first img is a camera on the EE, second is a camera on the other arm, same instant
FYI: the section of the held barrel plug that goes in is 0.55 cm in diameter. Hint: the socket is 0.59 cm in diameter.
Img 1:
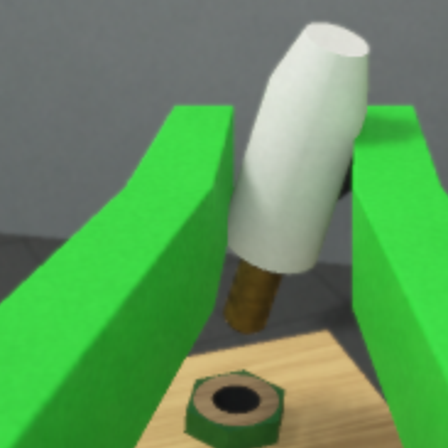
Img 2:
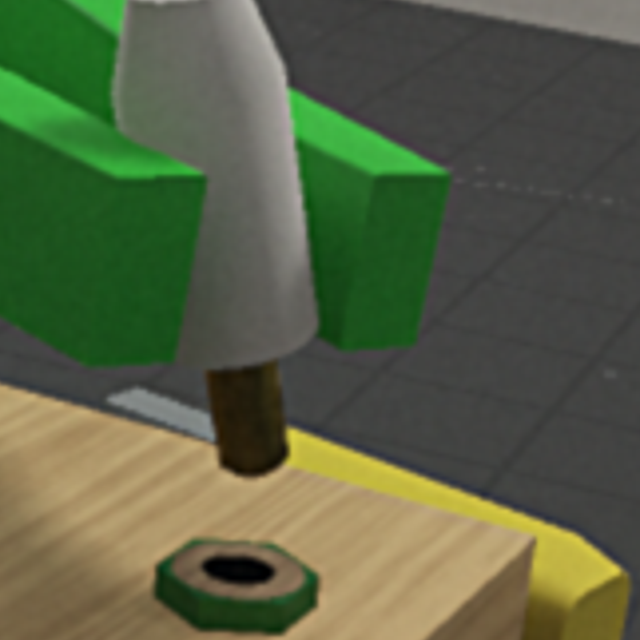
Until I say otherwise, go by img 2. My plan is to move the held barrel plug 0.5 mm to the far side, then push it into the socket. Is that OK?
Not yet. Tilt the held barrel plug's top 13 degrees right and 5 degrees to the far side, pivoting on its bottom. Then make that move, and push it straight in.
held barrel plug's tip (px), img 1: (242, 323)
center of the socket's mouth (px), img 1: (236, 399)
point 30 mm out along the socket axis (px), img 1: (255, 152)
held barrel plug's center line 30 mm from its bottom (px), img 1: (318, 95)
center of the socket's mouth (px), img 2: (238, 570)
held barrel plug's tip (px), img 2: (255, 466)
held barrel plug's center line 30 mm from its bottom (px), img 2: (198, 84)
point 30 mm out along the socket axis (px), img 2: (279, 192)
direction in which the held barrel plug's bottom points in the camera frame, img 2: [0.11, 0.87, 0.49]
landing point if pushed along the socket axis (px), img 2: (243, 573)
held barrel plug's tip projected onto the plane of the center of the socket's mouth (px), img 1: (236, 396)
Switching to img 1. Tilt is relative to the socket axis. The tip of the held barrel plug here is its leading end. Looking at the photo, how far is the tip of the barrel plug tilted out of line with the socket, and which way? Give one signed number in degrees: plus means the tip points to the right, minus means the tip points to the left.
-13°
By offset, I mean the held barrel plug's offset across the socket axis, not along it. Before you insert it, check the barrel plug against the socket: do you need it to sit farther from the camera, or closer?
Closer
